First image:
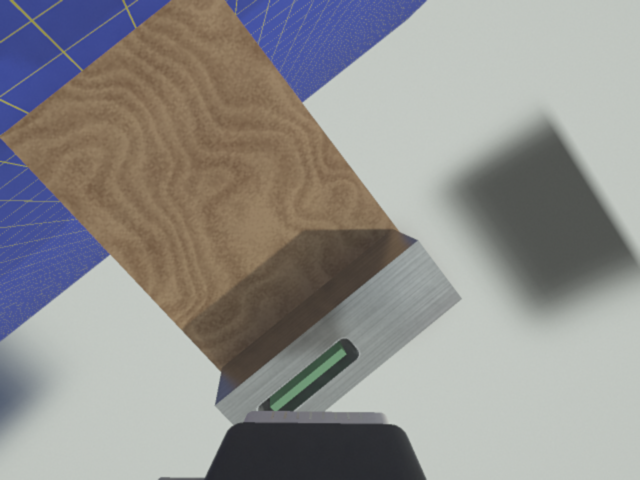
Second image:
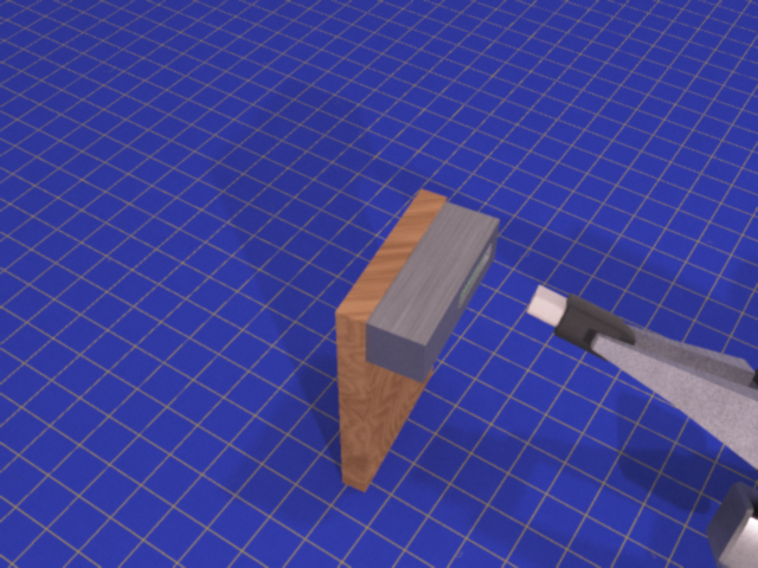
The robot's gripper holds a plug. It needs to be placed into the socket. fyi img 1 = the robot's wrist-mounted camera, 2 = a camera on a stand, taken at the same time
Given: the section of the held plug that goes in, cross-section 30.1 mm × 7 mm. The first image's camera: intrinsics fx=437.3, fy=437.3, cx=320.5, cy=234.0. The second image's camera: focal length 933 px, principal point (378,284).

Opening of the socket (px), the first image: (308,381)
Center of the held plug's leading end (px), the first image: (316,427)
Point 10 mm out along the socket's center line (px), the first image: (313,401)
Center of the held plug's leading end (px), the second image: (532,298)
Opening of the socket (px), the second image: (475,275)
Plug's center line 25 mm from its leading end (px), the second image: (596,330)
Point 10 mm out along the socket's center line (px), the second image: (501,284)
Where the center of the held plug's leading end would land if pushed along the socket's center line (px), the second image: (475,277)
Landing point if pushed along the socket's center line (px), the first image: (305,378)
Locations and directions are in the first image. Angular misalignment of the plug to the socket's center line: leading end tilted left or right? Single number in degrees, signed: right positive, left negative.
6
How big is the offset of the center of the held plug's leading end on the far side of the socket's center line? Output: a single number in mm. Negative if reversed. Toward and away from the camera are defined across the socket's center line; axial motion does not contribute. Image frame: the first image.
-1.2
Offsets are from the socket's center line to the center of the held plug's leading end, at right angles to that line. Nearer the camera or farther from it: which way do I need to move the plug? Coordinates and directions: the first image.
Farther from it.
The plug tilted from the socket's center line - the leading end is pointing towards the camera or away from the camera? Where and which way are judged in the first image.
Away
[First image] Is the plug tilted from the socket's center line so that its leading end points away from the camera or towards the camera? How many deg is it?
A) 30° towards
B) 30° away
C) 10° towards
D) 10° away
D
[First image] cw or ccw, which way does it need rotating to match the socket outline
ccw
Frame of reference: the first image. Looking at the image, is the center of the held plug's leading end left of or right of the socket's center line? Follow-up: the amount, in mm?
Left, 0.6 mm
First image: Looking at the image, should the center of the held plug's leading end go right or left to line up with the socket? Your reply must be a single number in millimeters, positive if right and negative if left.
0.6
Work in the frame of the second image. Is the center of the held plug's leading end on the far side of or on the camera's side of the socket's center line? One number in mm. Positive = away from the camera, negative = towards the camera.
0.9
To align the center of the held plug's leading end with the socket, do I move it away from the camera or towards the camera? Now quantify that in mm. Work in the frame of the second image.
Towards, 0.9 mm
